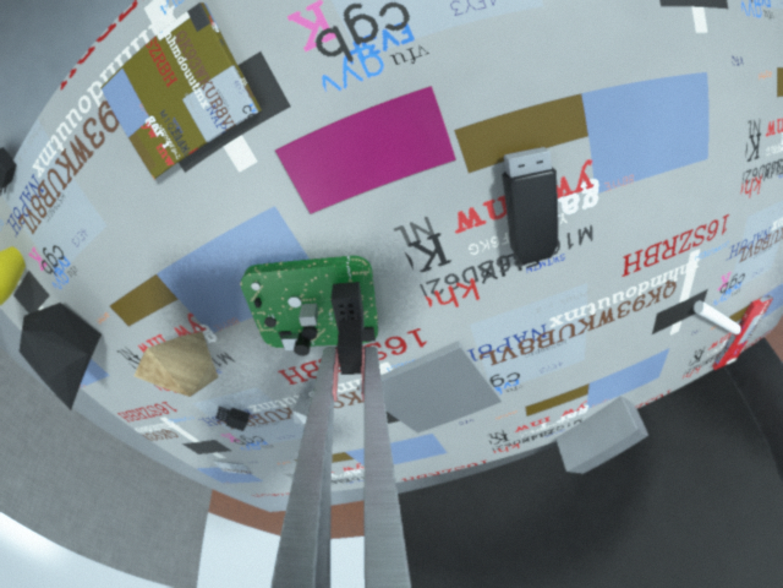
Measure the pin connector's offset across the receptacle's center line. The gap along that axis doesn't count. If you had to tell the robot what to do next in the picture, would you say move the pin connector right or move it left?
I'd say move it left.
